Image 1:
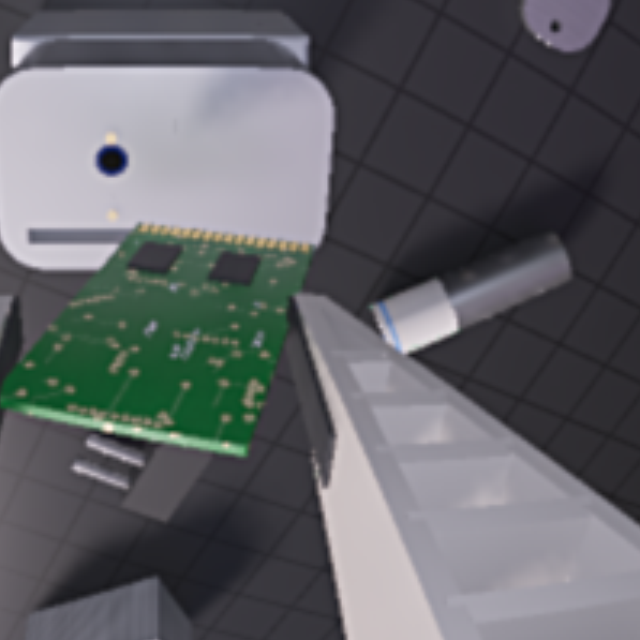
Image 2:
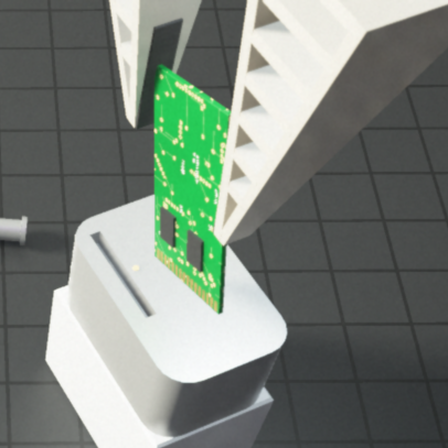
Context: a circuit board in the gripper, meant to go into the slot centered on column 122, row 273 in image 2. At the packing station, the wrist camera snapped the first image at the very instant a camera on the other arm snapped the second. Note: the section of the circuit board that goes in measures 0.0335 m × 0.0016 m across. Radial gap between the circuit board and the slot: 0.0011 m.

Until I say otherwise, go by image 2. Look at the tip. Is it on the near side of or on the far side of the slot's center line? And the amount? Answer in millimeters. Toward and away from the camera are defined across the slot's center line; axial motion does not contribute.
Near side, 11.7 mm
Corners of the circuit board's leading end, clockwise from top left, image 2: (154,256), (159,255), (223,313), (218,315)
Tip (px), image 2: (187,284)
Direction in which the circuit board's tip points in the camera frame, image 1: [0.30, -0.40, 0.87]
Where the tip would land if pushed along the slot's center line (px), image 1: (218,204)
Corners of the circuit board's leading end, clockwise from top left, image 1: (138,222), (314,243), (314,251), (139,229)
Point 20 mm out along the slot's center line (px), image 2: (131,230)
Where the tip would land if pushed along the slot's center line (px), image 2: (178,317)

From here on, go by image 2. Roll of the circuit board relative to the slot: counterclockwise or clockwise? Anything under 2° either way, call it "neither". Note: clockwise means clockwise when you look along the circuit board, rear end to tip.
neither
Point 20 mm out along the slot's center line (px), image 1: (108,280)
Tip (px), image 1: (224,236)

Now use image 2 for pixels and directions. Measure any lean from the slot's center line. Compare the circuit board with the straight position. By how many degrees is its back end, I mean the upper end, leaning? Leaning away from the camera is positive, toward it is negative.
+14°
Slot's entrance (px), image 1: (113,236)

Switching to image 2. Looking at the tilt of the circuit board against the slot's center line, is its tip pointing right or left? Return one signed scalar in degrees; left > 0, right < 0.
-11

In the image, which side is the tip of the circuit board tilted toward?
Right
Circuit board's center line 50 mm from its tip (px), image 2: (191,126)
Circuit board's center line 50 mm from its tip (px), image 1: (139,381)
